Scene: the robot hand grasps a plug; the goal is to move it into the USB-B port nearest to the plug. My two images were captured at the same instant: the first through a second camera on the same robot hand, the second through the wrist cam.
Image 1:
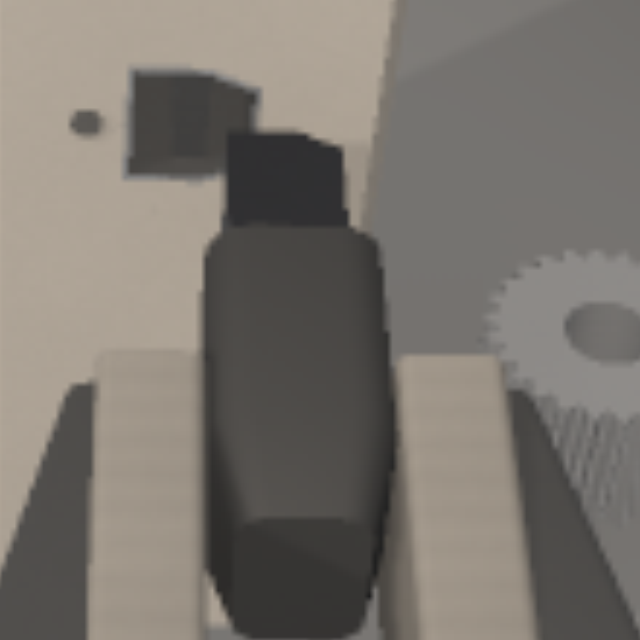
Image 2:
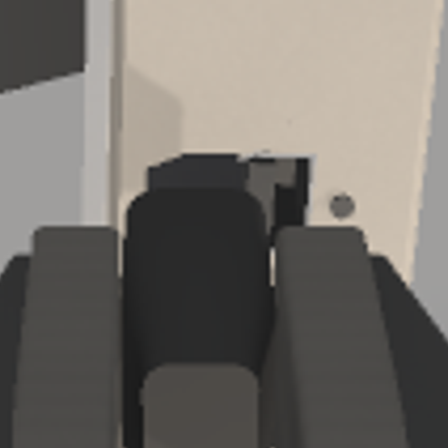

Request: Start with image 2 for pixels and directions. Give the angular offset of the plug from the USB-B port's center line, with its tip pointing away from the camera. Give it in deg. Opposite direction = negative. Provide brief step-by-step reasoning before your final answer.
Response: If it were straight, the plug would be seen about 27° from end-on
It's seen about 27° from end-on
Its tail end leans 27 - 27 = 0°
Answer: 0

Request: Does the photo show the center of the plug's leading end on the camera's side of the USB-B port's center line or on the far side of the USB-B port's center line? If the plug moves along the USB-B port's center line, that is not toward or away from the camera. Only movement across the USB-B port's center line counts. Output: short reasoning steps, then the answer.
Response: Image 2: tip at (191, 198), USB-B port at (260, 203)
Image 1: tip at (281, 178), USB-B port at (191, 126)
Let g be the gap along the axis, d the offset away from image 2's camera, and s the offset to the right in image 2
s ≈ -5.5 mm
In image 2 it looks -1.0 mm out along the axis: 0.46 g + 0.89 d + 0.04 s = -1.0
In image 1 it looks 3.3 mm out along the axis: 0.63 g - 0.77 d + 0.05 s = 3.3
Solving: g = 2.8 mm, d = -2.3 mm
Answer: Camera's side

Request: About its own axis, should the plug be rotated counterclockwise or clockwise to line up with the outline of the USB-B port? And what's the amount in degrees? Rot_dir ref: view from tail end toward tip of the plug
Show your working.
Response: Across its tip, its midline runs from (146, 198) to (237, 198)
Matched to the USB-B port, that would run from (146, 197) to (237, 200)
So it's rolled about 2° counterclockwise
Answer: Clockwise, 2°

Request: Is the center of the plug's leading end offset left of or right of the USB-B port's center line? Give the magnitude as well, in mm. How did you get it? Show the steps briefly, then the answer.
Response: Tip at (191, 198), USB-B port at (260, 203)
Gap along the axis ≈ 2.8 mm
Pushed straight in, it lands at (190, 183)
Its miss has a component of 68.0 px left
Scale that way ≈ 12.27 px/mm
Offset = 68.0 / 12.27 = 5.5 mm
Answer: Left, 5.5 mm
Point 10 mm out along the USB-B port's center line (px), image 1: (191, 231)
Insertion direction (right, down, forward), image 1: [0.01, -0.74, 0.68]
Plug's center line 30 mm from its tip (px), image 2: (199, 406)
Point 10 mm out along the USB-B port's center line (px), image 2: (267, 262)
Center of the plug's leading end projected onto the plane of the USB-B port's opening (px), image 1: (280, 150)

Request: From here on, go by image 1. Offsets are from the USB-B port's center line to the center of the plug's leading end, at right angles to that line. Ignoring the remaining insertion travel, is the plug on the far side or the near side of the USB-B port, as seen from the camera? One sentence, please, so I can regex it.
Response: It is on the far side.
